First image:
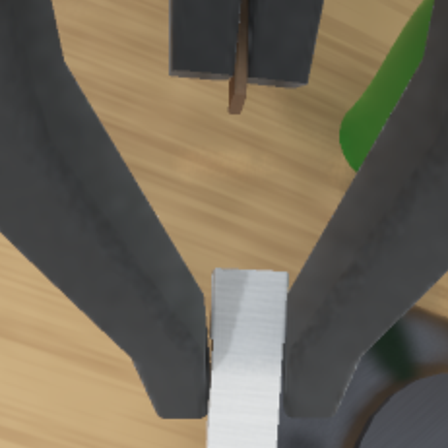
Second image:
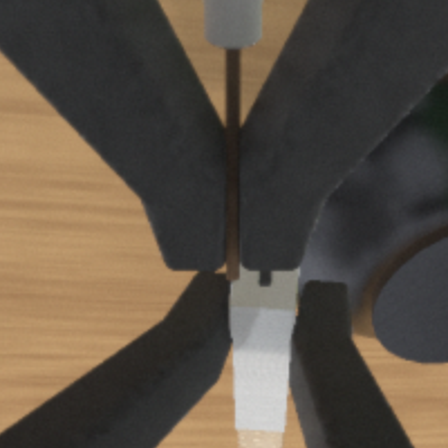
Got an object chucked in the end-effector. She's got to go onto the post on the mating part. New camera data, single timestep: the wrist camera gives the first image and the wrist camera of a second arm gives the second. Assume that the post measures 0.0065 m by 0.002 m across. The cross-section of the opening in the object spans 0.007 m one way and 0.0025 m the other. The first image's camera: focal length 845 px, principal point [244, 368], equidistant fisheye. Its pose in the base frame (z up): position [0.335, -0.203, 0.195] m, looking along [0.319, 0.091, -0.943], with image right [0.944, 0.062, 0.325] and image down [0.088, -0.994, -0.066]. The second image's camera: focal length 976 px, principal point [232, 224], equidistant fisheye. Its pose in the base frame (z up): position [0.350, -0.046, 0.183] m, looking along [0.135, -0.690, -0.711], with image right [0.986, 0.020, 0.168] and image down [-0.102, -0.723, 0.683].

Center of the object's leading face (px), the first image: [248, 270]
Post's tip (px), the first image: [237, 104]
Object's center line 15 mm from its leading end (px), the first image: [243, 359]
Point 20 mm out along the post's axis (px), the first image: [233, 227]
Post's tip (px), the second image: [232, 267]
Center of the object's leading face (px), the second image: [265, 270]
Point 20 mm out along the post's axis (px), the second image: [232, 359]
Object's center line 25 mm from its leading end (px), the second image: [264, 338]
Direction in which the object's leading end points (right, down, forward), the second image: [-0.02, -0.59, -0.81]
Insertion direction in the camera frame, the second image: [0.00, -0.80, -0.60]
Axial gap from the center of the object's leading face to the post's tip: 19 mm
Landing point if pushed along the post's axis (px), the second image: [268, 184]
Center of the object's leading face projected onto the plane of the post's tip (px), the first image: [251, 167]

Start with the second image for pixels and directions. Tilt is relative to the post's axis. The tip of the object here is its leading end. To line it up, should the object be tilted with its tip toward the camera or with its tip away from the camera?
Tilt it 17° with its tip away from the camera.

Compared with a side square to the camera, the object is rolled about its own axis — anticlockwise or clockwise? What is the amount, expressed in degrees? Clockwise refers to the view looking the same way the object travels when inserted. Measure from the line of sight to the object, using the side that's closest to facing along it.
3° anticlockwise

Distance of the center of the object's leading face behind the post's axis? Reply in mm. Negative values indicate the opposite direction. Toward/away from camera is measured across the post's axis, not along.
22

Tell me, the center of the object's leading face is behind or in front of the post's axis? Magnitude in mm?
22 mm behind

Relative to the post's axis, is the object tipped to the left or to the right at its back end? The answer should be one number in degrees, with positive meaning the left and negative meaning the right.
-1

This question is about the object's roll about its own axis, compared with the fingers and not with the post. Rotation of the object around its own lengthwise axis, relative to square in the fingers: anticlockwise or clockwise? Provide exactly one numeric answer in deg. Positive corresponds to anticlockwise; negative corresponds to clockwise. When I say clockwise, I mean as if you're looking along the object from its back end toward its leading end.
-3

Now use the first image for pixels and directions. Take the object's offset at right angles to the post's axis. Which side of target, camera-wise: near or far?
Far.

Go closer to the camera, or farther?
Closer.
